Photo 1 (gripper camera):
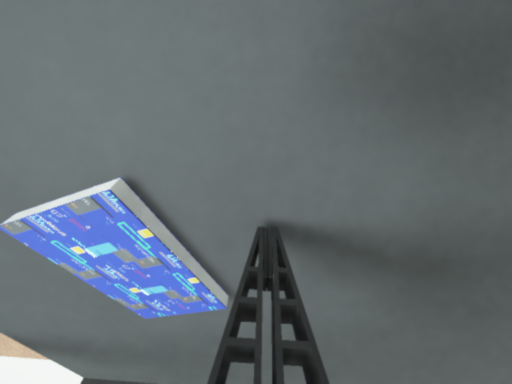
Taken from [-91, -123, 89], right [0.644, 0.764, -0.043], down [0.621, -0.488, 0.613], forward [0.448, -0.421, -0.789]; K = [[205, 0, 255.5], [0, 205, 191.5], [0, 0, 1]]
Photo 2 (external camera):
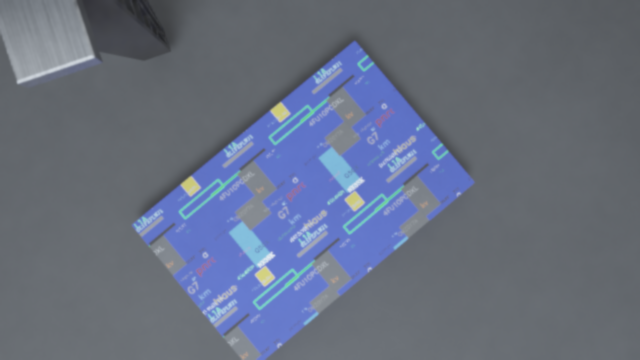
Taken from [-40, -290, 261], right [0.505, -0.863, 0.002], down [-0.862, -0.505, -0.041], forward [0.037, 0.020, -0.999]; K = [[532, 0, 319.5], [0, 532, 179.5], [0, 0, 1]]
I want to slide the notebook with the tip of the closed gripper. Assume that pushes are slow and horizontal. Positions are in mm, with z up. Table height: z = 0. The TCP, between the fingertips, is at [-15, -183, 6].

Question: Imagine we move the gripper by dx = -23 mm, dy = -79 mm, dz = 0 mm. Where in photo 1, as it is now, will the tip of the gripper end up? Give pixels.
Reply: [161, 262]

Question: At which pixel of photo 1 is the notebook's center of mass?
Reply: [136, 267]

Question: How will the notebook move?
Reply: It slides along with almost no turn.
